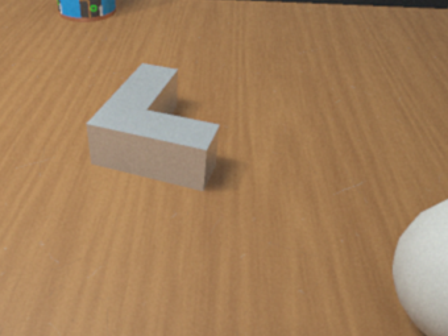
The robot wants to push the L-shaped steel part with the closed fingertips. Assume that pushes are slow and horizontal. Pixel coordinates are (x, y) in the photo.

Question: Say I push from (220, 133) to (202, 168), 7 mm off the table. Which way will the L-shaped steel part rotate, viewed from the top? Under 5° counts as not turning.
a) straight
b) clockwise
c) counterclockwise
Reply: b
